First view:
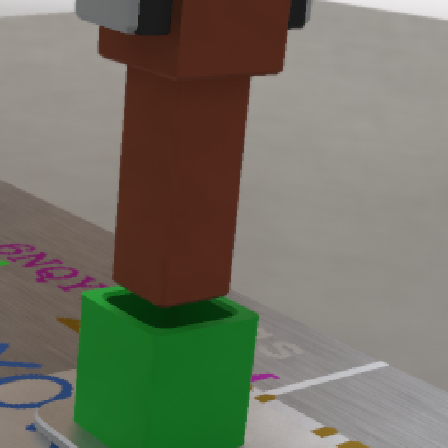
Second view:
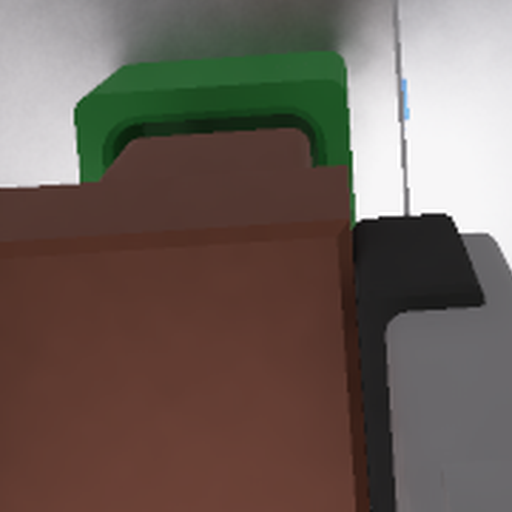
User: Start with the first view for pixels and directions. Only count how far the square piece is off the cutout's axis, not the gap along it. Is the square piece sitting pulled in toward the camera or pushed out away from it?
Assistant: Pulled in toward the camera, 1.0 mm.
